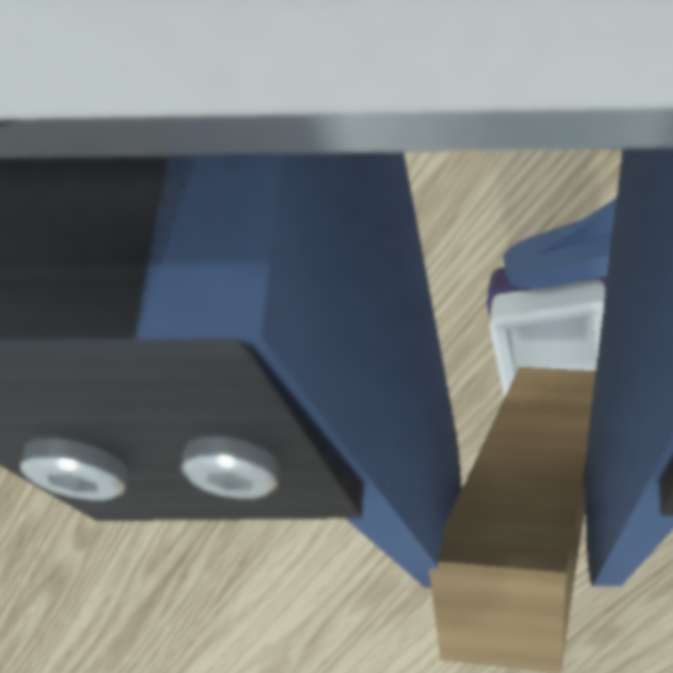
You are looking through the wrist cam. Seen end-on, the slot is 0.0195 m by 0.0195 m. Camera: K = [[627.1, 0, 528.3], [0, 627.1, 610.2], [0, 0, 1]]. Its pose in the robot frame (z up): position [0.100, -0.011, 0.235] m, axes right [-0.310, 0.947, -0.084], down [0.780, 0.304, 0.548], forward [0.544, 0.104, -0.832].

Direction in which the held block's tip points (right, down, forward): [0.14, -0.63, 0.76]
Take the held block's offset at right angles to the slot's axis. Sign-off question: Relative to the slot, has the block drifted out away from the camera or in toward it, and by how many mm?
In toward the camera, 7.1 mm
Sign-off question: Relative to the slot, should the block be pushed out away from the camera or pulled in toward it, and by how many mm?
Out away from the camera, 7.1 mm
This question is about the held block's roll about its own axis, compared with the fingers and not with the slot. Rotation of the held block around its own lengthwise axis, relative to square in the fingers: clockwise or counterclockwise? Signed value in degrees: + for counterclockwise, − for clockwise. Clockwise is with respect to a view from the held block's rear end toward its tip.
-1
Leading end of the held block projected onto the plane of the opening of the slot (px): x=557, y=336
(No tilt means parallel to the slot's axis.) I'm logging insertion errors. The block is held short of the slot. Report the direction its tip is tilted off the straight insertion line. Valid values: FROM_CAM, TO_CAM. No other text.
FROM_CAM
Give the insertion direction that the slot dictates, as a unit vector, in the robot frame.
[-0.24, -0.14, -0.96]
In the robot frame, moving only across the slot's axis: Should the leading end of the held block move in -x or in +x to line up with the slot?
+x
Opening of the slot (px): x=554, y=366
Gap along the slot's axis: 29.1 mm
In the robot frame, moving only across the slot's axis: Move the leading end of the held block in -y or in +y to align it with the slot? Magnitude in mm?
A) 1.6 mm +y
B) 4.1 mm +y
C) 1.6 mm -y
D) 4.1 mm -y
A
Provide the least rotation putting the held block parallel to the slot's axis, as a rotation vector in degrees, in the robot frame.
[-9, 7, 1]
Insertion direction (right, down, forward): [0.02, -0.76, 0.65]
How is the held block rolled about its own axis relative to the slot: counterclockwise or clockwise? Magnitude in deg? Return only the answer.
Clockwise, 9 degrees
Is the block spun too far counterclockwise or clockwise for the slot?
Clockwise
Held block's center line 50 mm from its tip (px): x=516, y=556
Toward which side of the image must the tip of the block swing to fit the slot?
Left
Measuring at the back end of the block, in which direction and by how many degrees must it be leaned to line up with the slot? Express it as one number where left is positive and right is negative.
-7°
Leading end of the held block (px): x=557, y=408
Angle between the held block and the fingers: 55 degrees
